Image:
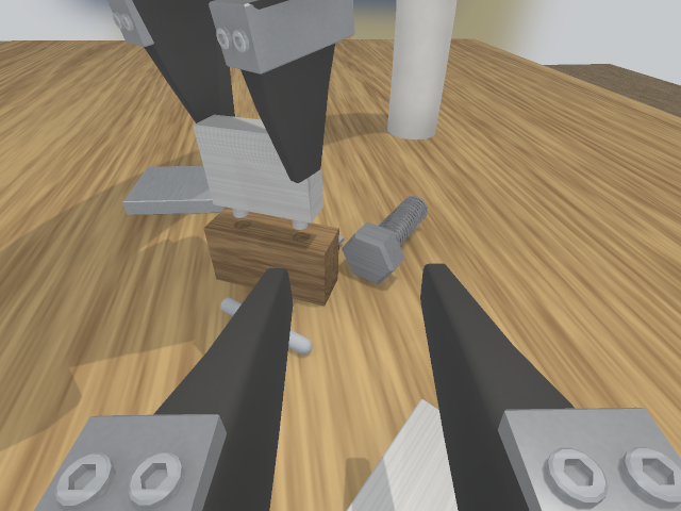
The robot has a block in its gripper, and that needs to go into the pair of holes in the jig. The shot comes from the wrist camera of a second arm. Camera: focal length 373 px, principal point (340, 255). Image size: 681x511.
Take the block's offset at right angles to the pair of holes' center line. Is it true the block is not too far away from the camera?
Yes
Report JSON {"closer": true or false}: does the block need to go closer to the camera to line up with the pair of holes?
{"closer": false}
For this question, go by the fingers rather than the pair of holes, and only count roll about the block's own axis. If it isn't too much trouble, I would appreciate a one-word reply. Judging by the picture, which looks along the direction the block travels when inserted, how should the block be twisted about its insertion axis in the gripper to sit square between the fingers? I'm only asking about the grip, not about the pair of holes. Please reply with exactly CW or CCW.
CW
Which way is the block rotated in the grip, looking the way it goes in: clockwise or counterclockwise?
counterclockwise
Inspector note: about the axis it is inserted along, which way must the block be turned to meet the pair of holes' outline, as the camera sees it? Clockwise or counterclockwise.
counterclockwise
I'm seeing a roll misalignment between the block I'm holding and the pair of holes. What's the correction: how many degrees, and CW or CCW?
2° CCW
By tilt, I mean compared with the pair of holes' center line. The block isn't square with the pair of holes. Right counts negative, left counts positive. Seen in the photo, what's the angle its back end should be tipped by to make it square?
-2°
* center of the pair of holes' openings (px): (271, 229)
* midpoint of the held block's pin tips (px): (270, 220)
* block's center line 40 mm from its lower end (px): (258, 147)
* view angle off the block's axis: 58 deg
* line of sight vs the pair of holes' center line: 56 deg
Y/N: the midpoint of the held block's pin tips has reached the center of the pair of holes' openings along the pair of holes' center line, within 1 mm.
no
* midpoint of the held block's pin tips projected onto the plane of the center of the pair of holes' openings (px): (271, 232)
